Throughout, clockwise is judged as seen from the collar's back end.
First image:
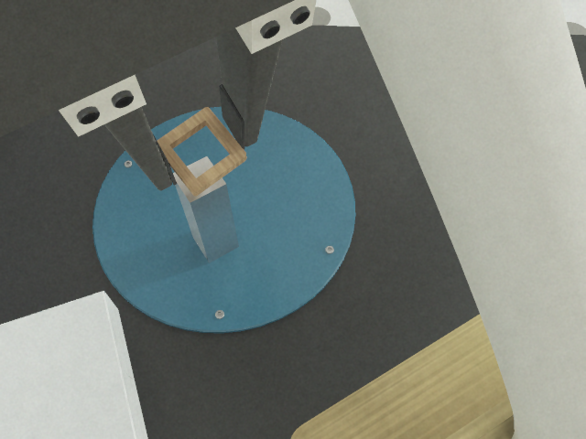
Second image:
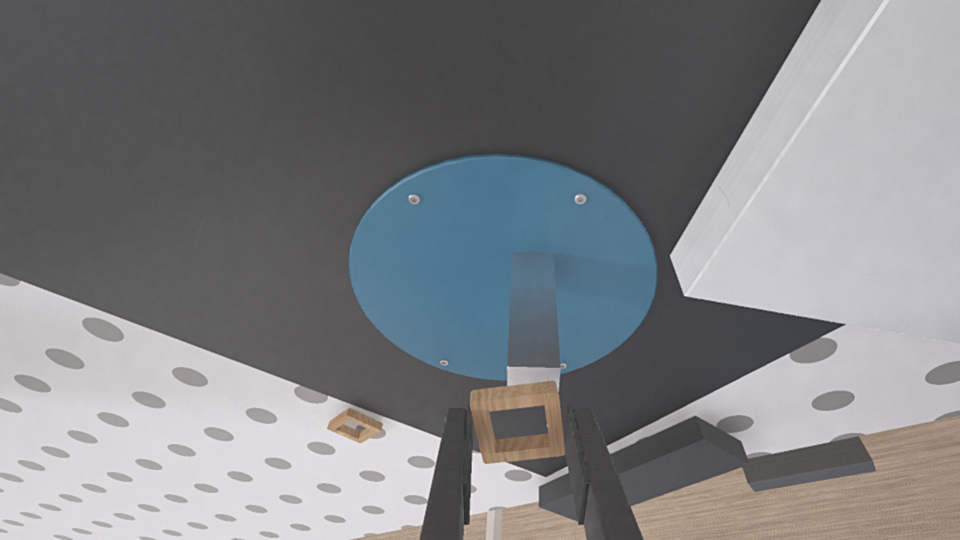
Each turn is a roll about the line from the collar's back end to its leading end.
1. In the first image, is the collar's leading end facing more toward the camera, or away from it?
Away
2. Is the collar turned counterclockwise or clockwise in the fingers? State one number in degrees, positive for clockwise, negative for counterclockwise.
-9
